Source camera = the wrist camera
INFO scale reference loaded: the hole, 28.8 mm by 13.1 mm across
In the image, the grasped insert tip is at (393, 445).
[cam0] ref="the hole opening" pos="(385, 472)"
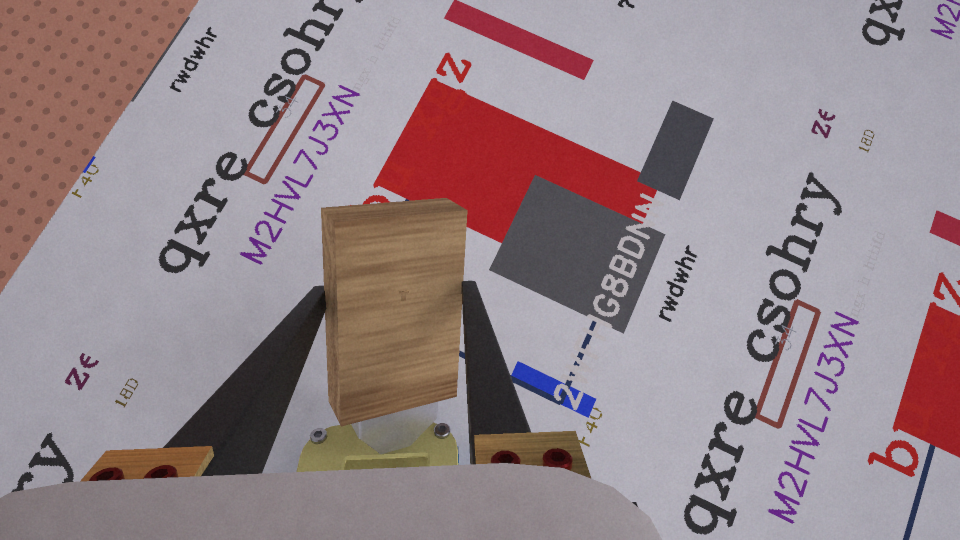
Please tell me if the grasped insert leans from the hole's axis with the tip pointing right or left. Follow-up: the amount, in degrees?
8 deg left

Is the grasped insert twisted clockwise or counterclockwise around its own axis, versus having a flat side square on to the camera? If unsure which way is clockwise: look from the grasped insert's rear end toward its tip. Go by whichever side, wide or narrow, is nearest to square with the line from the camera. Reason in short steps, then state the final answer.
Across its tip, its midline runs from (377, 450) to (408, 441)
Square to the camera, that would run from (376, 446) to (409, 445)
So it's rolled about 21° counterclockwise
Answer: counterclockwise

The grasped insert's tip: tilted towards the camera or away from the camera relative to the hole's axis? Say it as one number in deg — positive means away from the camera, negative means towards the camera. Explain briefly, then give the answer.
If it were straight, the grasped insert would be seen about 36° from end-on
It's seen about 51° from end-on
Its rear end leans 51 - 36 = 15° away from the camera, so its tip points towards the camera
Answer: -15

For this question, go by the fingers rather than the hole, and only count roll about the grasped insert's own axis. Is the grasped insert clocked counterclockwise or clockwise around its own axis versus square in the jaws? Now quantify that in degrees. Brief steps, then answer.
Across its tip, its midline runs from (377, 450) to (408, 441)
Square in the fingers, that would run from (377, 445) to (409, 446)
So it's rolled about 26° counterclockwise
Answer: 26 deg counterclockwise

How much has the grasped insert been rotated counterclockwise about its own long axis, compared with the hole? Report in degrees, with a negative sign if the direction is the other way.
25

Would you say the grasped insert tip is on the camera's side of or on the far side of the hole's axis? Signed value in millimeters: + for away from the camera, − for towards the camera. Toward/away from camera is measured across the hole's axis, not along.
8.7

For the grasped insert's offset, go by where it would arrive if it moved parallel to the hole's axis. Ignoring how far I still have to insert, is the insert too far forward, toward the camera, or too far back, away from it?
It's too far back.
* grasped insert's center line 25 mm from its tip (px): (393, 385)
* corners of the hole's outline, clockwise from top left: (345, 457), (427, 454), (426, 488), (339, 492)
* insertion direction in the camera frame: [0.01, 0.79, 0.61]
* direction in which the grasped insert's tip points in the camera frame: [-0.06, 0.93, 0.37]
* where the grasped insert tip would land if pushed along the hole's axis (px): (393, 448)
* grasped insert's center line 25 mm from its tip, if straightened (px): (386, 399)
